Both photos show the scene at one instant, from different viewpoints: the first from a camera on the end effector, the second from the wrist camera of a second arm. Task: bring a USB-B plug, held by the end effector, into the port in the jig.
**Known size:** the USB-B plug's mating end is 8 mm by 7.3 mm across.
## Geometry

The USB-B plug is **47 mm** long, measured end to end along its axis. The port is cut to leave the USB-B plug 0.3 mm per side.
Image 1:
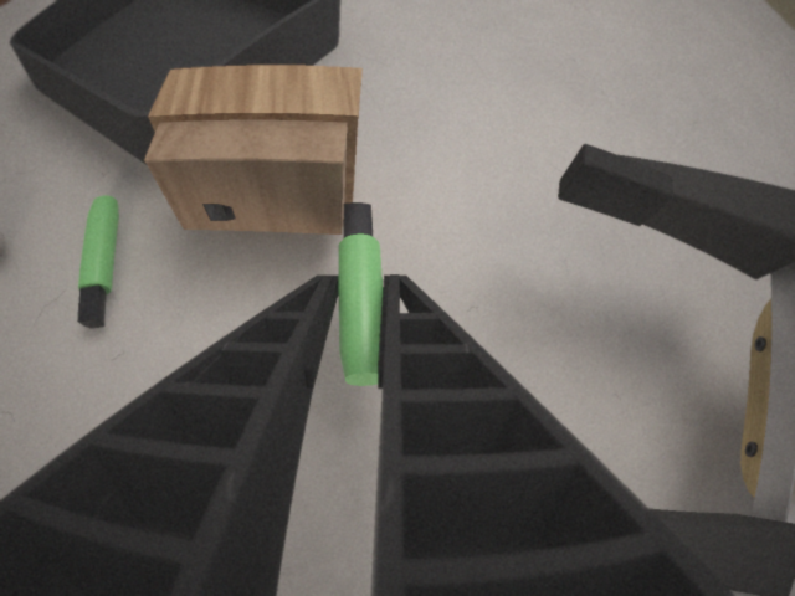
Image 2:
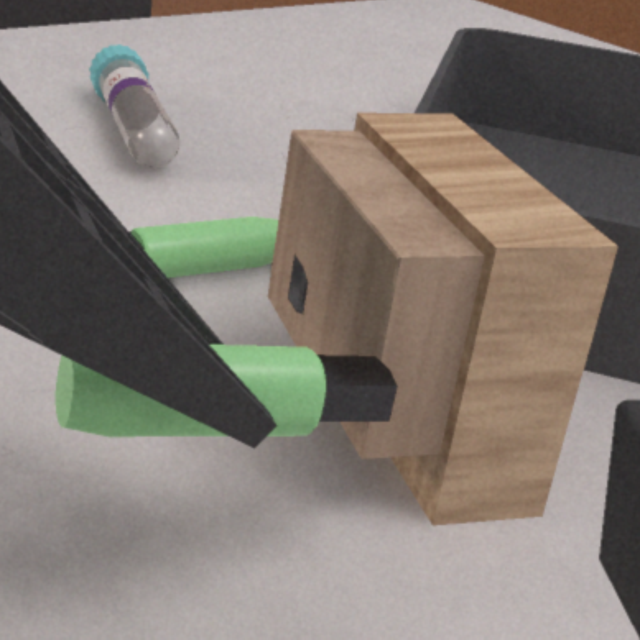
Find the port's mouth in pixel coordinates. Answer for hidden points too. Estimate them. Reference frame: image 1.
[220, 212]
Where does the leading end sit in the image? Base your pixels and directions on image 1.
[358, 211]
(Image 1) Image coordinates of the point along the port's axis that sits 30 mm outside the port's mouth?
[200, 311]
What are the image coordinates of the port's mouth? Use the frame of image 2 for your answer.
[298, 287]
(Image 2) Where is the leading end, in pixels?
[382, 392]
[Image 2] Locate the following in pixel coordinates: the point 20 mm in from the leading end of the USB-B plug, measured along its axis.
[255, 390]
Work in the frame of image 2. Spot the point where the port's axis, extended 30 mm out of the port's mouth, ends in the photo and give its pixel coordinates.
[131, 290]
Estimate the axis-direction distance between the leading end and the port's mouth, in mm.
1
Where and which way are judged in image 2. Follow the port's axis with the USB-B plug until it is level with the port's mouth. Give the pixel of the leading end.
[387, 392]
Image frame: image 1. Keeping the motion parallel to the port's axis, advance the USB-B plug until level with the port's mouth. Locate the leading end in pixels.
[358, 209]
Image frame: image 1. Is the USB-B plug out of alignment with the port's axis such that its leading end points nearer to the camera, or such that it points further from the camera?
further
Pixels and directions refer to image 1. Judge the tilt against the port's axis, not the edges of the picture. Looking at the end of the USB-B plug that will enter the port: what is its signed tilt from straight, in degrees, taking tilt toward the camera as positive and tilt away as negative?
-7°
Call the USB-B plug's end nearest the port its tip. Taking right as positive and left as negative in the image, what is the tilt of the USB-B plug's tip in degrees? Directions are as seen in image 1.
-3°
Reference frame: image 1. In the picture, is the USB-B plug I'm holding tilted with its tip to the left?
Yes
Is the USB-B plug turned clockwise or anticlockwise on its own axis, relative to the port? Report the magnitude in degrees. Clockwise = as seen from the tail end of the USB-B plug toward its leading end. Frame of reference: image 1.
7 degrees anticlockwise
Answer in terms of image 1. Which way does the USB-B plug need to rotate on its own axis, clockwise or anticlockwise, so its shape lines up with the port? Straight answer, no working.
clockwise
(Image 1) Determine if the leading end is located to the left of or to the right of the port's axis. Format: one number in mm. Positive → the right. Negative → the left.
39
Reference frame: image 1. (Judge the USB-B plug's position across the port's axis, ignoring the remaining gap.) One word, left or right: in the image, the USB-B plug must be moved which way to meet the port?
left
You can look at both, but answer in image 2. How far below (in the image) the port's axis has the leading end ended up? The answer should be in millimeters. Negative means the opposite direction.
17
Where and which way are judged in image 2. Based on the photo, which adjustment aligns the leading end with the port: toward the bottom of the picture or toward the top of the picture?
up
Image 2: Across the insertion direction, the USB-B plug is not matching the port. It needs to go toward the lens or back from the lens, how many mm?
Back from the lens, 36 mm.
